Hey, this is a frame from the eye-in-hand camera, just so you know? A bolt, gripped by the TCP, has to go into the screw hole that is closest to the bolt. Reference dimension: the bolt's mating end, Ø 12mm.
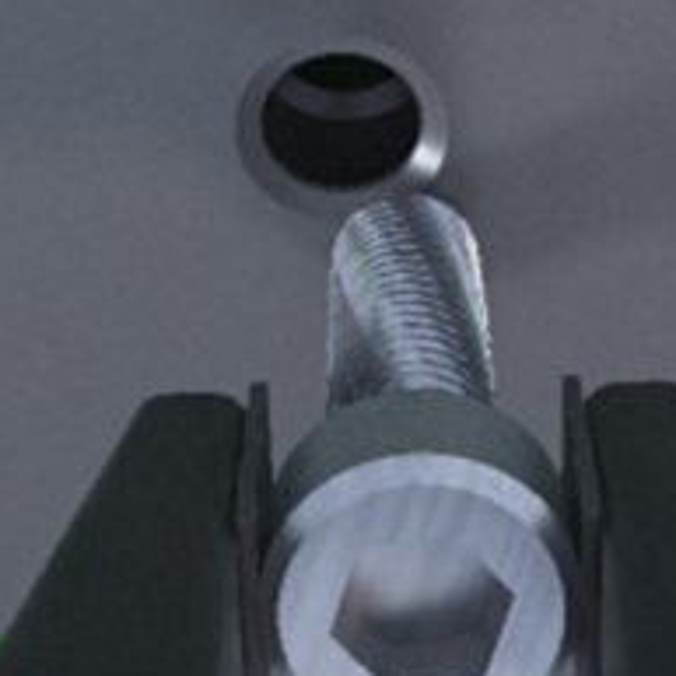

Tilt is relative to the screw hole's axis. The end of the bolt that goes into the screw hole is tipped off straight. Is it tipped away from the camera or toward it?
away
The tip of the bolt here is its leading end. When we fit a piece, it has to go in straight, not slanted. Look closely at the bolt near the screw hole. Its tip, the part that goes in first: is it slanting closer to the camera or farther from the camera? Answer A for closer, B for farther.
B
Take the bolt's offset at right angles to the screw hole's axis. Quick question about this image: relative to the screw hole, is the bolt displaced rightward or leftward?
It's displaced rightward.
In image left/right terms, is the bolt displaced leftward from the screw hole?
No
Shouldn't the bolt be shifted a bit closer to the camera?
Yes
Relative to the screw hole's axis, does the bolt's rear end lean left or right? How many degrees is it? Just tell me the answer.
right, 0.3 degrees
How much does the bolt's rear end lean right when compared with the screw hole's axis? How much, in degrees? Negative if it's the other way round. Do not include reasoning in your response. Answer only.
0.3
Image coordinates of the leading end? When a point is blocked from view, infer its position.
(404,257)
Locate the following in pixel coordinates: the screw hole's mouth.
(341,130)
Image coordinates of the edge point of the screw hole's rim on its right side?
(423,131)
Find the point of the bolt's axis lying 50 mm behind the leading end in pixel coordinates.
(420,591)
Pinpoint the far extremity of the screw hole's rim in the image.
(341,200)
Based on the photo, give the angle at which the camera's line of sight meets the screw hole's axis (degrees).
30.8 degrees
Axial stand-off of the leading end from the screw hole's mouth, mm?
2.5 mm
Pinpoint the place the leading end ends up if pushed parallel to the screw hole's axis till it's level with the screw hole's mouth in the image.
(403,240)
